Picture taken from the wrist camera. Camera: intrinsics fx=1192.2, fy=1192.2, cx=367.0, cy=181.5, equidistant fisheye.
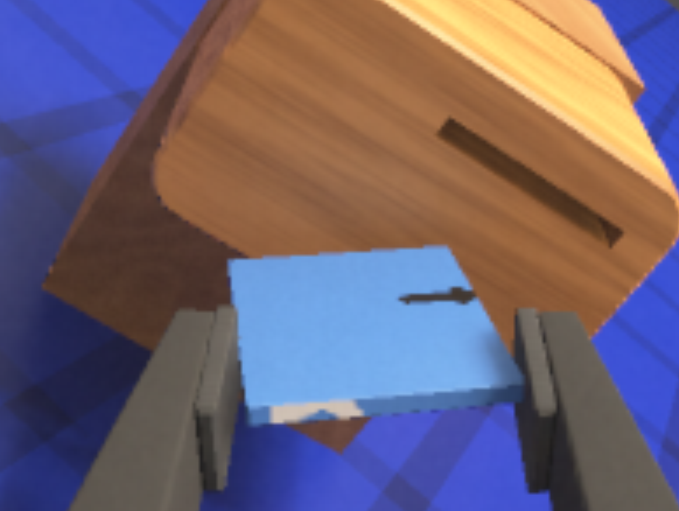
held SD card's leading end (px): (338, 261)
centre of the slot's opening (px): (532, 185)
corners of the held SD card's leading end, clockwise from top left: (228, 259), (446, 245), (446, 262), (229, 277)
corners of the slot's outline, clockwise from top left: (449, 116), (625, 231), (610, 249), (434, 135)
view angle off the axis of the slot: 27°
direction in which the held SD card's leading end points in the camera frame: [-0.15, -0.32, 0.93]
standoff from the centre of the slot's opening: 3.8 mm
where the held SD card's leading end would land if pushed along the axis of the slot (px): (339, 244)

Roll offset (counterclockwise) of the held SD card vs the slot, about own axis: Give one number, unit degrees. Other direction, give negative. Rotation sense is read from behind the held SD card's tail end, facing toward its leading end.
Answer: 34

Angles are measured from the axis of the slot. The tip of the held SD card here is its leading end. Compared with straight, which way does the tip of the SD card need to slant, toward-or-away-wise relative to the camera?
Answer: Toward the camera

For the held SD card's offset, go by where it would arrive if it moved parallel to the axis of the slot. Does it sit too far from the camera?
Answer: Yes.
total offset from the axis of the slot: 22.5 mm
